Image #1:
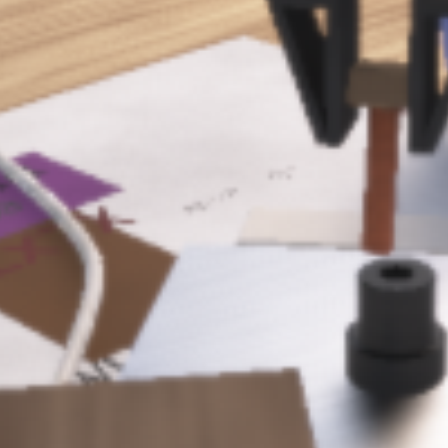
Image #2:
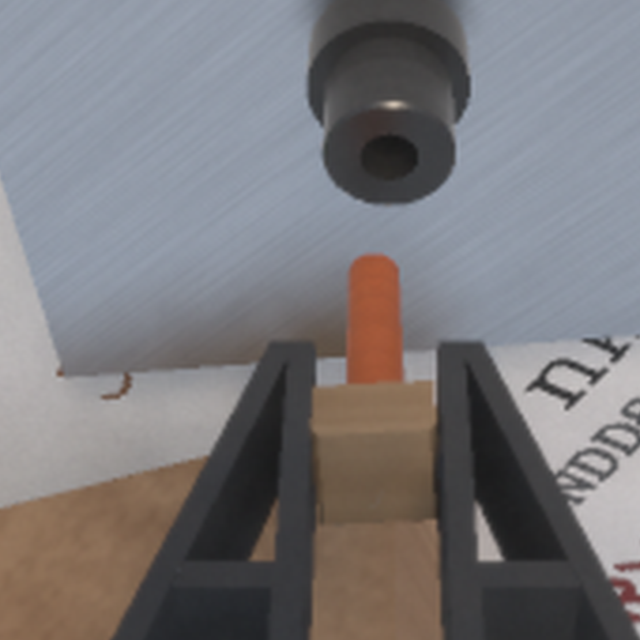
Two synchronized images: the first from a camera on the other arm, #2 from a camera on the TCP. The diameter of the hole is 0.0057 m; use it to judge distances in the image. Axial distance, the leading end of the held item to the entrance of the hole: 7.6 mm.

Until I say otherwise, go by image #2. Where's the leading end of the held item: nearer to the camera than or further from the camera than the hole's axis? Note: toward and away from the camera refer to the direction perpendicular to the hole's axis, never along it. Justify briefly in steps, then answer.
Image #2: tip at (373, 275), hole at (389, 157)
Image #1: tip at (377, 251), hole at (396, 273)
Let g be the gap along the axis, d the offset away from image #2's camera, and s the offset to the right in image #2
s ≈ -1.6 mm
In image #2 it looks 11.3 mm out along the axis: 0.63 g + 0.78 d + 0.01 s = 11.3
In image #1 it looks 3.4 mm out along the axis: 0.9 g - 0.43 d - 0.08 s = 3.4
Solving: g = 7.6 mm, d = 8.3 mm
Final answer: further
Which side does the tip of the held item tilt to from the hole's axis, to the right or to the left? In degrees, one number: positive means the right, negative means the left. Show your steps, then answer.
Tip at (373, 275)
20 mm back along its center line: (375, 405)
If it were straight, that would be at (373, 438)
The difference has a component of 2.7 px to the right
At about 11.83 px/mm, that's 2.7 / 11.83 = 0.2 mm
Its back end leans asin(0.2 / 20) = 1° that way, so its tip points to the left
Final answer: -1
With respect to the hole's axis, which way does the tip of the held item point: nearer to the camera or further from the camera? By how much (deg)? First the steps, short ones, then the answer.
If it were straight, the held item would be seen about 43° from end-on
It's seen about 33° from end-on
Its back end leans 43 - 33 = 10° nearer to the camera, so its tip points further from the camera
Final answer: 10° further
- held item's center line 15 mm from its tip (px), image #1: (382, 155)
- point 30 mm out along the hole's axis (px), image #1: (398, 97)
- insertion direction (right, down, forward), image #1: [-0.01, 0.87, 0.49]
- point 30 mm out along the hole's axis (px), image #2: (392, 391)
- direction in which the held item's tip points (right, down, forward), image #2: [-0.01, -0.40, 0.92]
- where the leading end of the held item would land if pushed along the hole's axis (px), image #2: (373, 222)
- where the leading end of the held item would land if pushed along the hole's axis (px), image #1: (376, 295)
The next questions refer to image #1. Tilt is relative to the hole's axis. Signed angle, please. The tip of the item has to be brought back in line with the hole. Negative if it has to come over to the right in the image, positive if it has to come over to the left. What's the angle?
-3°
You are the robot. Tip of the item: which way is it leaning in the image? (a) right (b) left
b
